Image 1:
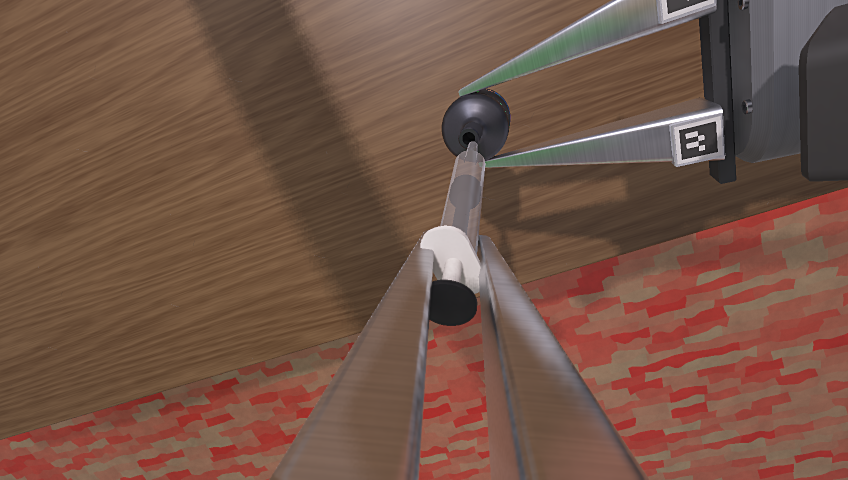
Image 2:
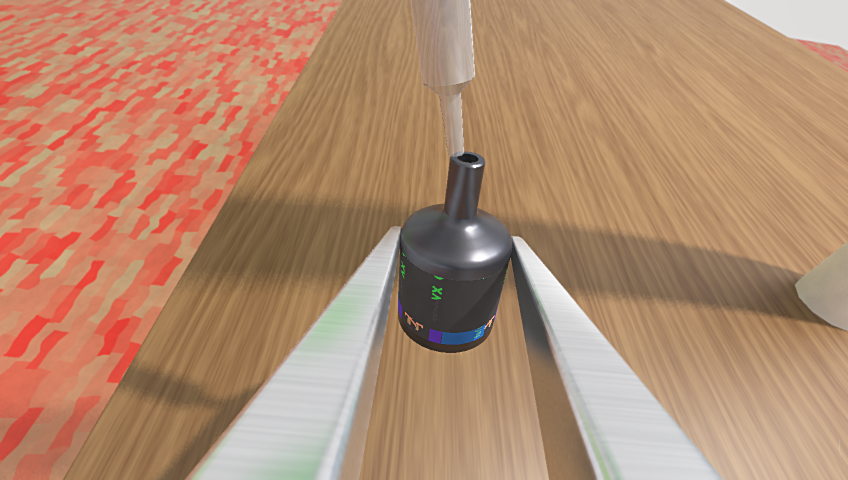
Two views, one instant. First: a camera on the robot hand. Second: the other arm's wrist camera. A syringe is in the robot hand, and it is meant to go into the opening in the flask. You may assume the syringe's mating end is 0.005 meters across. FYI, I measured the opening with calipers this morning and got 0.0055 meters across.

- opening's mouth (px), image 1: (468, 138)
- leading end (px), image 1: (472, 145)
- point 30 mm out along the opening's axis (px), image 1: (458, 154)
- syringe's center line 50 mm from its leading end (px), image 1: (462, 210)
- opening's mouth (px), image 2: (467, 158)
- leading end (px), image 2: (455, 153)
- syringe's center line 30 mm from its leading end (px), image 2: (441, 14)
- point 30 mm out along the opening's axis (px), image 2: (487, 22)
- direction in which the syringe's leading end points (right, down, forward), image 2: [0.14, 0.82, 0.56]
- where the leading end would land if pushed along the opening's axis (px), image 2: (455, 158)
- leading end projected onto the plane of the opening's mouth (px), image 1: (473, 145)
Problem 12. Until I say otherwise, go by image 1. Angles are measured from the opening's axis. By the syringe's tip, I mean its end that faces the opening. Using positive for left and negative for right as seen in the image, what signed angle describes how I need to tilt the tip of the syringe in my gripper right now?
-3°
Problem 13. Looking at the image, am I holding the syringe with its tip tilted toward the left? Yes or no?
Yes
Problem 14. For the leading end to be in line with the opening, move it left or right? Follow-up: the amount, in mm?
left, 2 mm
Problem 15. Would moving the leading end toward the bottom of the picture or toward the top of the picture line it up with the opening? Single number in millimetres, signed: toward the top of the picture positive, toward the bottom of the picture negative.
3
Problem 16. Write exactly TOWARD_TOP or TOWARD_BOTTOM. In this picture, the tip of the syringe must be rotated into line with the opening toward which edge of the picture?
TOWARD_BOTTOM
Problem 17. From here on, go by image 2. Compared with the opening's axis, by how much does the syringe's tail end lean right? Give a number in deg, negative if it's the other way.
-12
